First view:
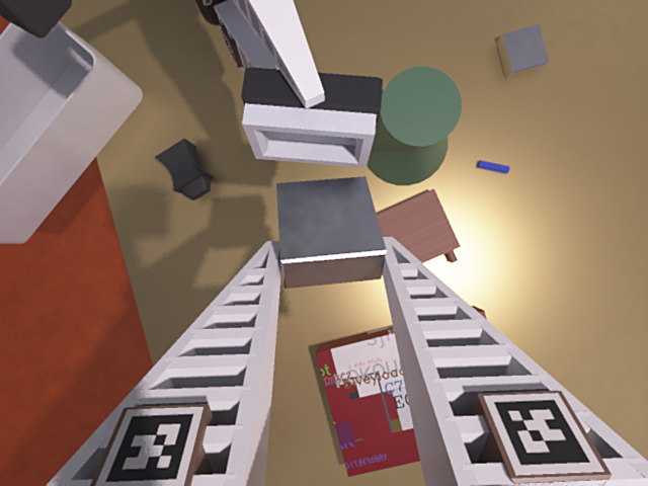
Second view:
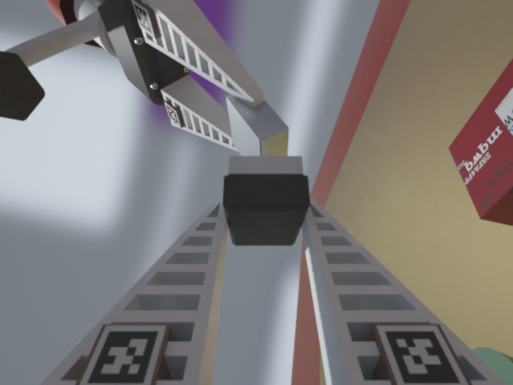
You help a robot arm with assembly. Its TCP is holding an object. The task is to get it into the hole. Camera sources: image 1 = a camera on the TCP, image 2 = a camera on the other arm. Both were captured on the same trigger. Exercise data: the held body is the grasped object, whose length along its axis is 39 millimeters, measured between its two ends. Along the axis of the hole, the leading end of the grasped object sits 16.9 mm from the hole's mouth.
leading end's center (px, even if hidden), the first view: (321, 193)
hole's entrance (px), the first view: (309, 147)
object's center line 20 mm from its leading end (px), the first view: (327, 230)
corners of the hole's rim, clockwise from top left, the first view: (260, 132), (357, 140), (354, 161), (266, 154)
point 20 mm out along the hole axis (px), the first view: (304, 195)
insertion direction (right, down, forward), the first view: [0.09, -0.97, 0.21]
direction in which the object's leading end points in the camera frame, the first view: [-0.11, -0.76, 0.64]
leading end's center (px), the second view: (275, 159)
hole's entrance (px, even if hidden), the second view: (264, 183)
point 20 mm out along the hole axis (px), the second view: (263, 147)
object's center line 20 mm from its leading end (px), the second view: (257, 136)
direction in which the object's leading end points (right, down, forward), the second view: [0.47, 0.70, -0.54]
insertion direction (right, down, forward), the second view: [0.00, 0.90, -0.43]
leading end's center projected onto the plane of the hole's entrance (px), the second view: (275, 188)
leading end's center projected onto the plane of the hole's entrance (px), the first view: (325, 155)
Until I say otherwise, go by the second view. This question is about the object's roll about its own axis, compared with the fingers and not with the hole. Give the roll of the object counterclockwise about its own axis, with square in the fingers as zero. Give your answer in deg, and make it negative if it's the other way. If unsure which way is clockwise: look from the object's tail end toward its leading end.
-1
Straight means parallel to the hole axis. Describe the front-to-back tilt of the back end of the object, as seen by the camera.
Leaning away from the camera
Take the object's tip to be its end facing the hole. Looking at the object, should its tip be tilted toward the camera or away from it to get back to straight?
away
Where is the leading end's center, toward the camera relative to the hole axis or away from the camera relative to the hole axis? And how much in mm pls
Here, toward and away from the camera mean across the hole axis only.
6.5 mm away
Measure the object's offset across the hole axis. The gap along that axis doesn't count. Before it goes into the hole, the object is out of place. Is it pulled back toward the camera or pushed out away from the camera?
Pushed out
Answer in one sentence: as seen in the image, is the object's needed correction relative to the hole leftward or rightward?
Its needed correction is leftward.
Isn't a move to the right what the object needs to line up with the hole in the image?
No
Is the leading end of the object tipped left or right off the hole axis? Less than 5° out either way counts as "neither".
right
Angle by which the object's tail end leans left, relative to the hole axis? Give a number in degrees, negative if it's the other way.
28
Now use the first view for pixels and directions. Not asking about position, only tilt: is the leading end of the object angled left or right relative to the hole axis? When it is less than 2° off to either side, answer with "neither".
left
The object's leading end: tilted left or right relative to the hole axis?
left
